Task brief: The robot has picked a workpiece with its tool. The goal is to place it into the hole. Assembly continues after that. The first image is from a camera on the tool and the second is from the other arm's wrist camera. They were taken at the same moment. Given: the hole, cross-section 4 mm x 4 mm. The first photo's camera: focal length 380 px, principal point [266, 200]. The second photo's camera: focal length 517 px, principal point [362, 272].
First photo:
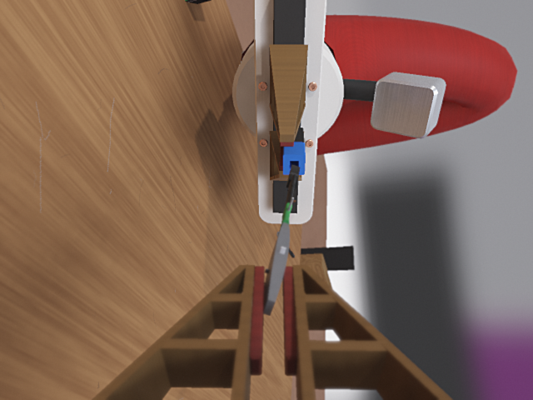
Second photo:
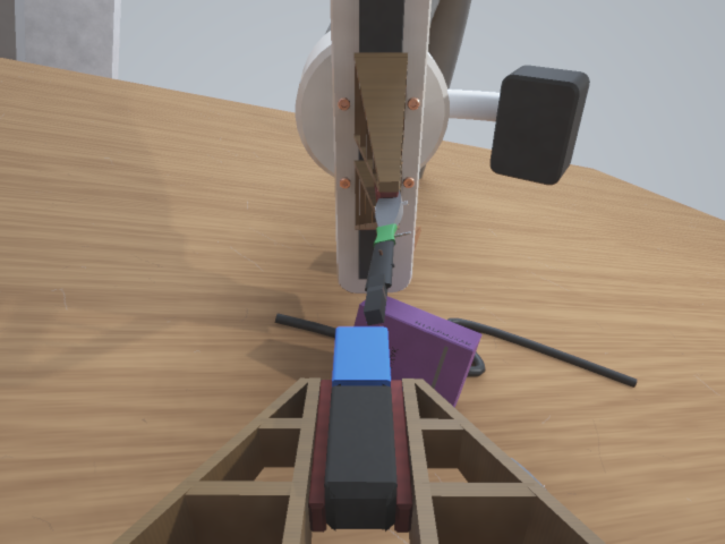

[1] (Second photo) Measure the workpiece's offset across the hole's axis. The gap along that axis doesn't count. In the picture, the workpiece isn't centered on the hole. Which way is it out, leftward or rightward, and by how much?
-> Rightward, 2.5 mm

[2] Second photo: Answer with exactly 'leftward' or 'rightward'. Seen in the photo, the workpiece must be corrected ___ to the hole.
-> leftward

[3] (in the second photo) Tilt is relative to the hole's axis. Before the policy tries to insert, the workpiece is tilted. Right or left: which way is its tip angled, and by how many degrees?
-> Left, 5 degrees

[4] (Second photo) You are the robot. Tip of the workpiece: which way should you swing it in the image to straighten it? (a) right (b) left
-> a

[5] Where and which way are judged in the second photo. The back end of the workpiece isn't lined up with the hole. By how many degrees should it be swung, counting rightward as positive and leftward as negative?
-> -5°

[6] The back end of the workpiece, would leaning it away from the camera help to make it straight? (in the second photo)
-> No
